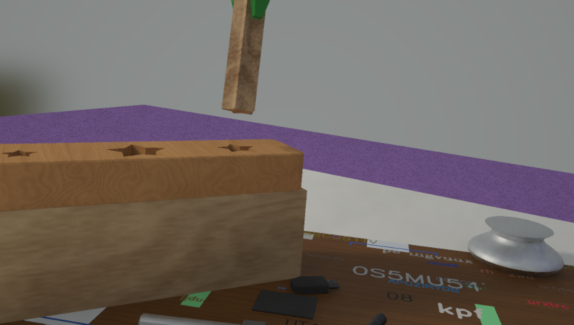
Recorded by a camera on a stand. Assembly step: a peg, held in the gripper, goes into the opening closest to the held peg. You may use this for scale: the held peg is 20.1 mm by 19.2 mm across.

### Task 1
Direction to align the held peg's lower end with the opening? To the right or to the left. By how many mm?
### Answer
0.0 mm
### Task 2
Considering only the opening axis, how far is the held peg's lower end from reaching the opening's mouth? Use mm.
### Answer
20.9 mm
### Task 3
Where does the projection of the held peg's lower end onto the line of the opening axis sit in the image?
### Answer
[239, 112]
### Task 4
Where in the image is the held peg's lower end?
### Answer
[239, 111]
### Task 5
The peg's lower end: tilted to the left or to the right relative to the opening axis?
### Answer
left
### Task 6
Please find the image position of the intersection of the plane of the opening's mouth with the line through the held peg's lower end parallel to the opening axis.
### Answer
[237, 146]
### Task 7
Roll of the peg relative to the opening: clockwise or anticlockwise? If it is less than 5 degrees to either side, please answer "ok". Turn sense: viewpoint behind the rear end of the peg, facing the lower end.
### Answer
ok
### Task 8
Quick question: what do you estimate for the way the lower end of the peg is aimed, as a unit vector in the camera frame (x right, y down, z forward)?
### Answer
[-0.10, 0.99, -0.09]
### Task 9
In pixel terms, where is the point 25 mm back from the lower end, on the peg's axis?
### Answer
[243, 70]
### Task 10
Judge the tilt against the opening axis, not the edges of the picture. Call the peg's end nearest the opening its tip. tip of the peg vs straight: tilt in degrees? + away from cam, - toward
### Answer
-17°
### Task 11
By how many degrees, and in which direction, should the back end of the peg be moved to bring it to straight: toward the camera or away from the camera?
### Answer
17°, toward the camera
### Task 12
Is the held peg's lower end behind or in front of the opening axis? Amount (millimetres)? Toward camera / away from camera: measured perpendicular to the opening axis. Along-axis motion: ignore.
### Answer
Unclear from this view: somewhere between 1.0 mm in front and 12.0 mm behind. I'd look again from closer, or from another side.
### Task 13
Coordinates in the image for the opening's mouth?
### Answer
[237, 148]
